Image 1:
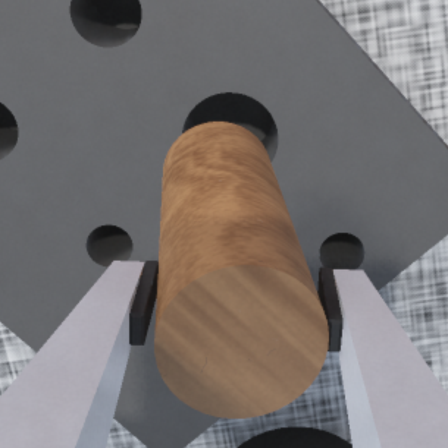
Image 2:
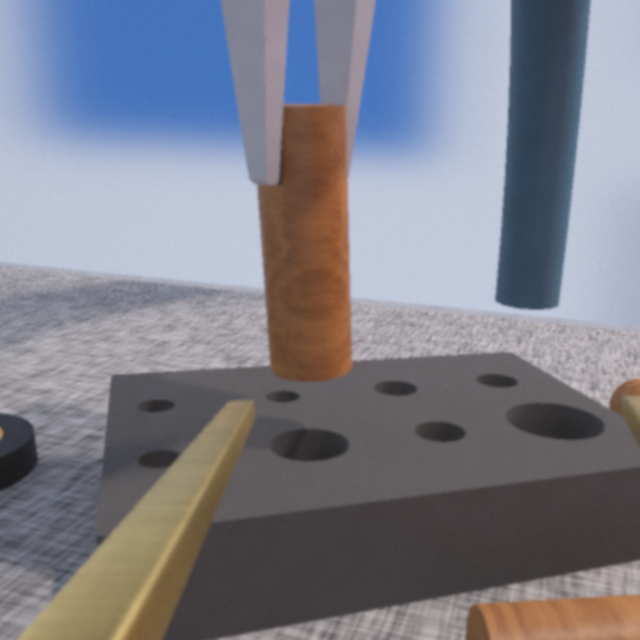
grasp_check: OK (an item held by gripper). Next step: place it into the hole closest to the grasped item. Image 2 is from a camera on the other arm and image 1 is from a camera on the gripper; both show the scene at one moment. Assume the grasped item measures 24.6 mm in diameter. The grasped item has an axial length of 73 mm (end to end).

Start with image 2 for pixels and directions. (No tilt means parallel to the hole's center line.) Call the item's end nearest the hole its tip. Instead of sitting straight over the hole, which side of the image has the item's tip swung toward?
Right

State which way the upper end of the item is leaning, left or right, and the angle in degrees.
Left, 3 degrees

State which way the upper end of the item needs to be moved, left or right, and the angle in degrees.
Right, 3 degrees

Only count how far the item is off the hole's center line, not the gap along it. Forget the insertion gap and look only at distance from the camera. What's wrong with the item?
Too far from the camera.

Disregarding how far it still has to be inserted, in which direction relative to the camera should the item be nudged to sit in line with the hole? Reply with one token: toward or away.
toward

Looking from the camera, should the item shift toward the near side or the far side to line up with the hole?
Near side

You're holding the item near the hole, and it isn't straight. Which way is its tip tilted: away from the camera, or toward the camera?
away

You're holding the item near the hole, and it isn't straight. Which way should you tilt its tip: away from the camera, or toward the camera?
toward

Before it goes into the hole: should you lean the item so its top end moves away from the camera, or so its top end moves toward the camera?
away
